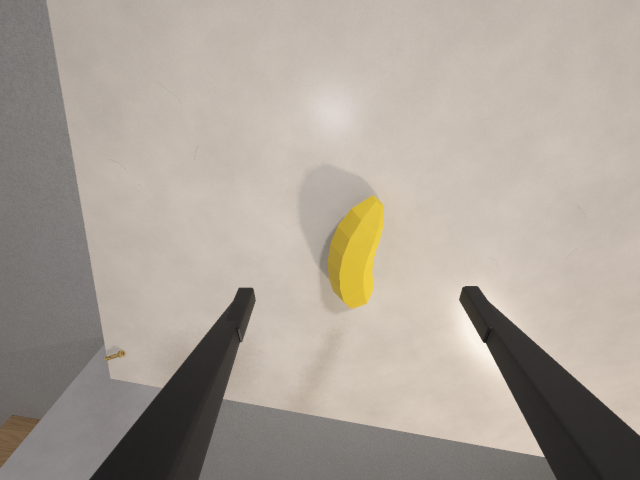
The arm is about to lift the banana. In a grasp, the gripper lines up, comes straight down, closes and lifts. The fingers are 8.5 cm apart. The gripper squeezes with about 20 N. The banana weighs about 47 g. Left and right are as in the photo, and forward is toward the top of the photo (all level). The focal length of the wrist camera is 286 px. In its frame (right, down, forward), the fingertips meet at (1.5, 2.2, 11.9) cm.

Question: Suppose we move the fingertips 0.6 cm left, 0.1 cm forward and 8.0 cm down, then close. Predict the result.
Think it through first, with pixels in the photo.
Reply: Open fingertips: (273, 212) and (402, 210)
Their height above the table: 1.4 cm
Way in: clear.
The fingers overlap it by 0.6 cm from their tips.
They meet a corner or a slope.
That's too steep for friction to hold.
Answer: It slips out as the fingers close.
